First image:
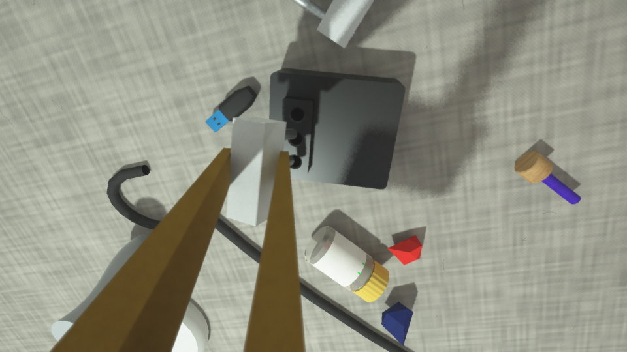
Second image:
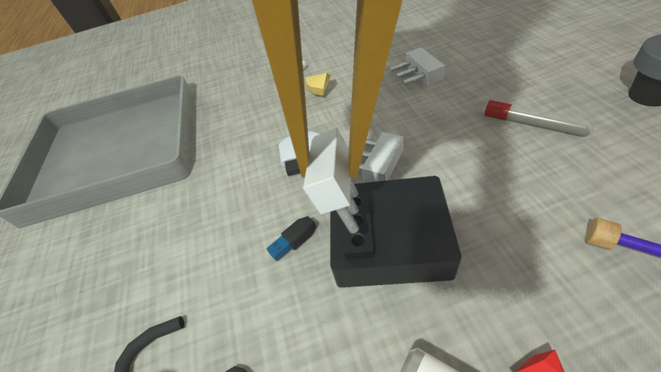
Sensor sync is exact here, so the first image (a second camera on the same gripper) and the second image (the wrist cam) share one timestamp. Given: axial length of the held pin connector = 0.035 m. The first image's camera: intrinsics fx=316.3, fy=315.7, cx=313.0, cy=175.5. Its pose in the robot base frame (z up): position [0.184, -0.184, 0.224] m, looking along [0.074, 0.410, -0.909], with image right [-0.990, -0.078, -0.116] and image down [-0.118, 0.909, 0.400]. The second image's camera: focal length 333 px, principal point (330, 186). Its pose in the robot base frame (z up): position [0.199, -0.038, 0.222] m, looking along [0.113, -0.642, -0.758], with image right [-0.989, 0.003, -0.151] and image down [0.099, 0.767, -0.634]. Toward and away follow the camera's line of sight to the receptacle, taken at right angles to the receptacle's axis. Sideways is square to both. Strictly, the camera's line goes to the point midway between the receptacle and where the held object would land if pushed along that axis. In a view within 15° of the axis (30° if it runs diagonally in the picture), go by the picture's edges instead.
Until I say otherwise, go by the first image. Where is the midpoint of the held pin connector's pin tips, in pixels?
(289, 160)
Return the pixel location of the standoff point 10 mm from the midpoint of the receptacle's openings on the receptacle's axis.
(292, 145)
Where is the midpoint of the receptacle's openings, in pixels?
(295, 139)
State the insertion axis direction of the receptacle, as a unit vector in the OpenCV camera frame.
[0.12, -0.40, 0.91]
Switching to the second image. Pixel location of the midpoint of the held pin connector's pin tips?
(354, 210)
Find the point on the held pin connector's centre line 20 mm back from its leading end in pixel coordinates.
(336, 180)
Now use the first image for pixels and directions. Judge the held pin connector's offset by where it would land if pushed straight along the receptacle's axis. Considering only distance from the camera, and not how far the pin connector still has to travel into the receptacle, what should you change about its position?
Move it closer to the camera
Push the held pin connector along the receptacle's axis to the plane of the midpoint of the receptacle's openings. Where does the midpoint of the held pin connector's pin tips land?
(295, 149)
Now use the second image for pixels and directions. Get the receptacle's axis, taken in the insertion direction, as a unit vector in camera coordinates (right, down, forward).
[0.15, 0.63, 0.76]
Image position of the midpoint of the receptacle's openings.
(356, 219)
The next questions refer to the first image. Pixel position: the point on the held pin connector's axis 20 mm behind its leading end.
(266, 166)
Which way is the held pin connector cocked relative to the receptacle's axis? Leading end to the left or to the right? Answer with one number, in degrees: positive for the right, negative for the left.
20
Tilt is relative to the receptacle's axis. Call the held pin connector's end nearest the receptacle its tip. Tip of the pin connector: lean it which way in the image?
Left
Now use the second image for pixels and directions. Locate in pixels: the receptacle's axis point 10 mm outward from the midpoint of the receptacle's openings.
(354, 208)
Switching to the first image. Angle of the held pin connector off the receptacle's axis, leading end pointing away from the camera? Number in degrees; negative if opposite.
3
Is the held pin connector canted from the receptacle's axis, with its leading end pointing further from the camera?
Yes
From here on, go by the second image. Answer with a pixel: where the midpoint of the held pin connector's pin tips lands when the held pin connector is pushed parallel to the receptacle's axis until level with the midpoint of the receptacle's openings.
(357, 228)
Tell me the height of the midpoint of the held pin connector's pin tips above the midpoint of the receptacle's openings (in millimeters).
15.4
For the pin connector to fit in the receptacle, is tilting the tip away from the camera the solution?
Yes
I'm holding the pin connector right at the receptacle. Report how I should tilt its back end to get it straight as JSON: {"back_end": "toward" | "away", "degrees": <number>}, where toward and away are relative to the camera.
{"back_end": "toward", "degrees": 13}
